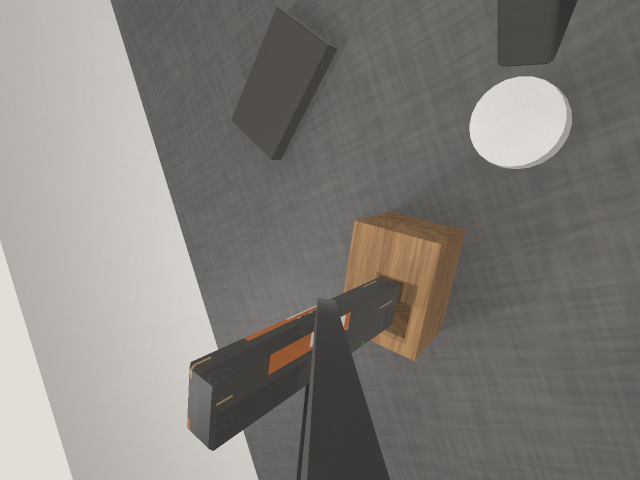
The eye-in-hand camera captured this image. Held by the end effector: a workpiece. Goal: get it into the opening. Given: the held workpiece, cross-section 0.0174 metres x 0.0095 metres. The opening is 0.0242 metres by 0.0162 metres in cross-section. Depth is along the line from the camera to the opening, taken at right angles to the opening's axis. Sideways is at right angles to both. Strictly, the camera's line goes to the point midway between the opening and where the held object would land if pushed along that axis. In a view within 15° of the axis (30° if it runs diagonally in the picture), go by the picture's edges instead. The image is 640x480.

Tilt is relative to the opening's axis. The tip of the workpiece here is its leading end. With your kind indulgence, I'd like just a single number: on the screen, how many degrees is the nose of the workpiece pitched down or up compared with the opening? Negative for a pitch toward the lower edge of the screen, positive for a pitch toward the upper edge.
-3°

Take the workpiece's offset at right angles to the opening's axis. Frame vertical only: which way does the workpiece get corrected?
Toward the bottom

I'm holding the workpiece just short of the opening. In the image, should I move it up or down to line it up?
down

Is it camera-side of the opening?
Yes.
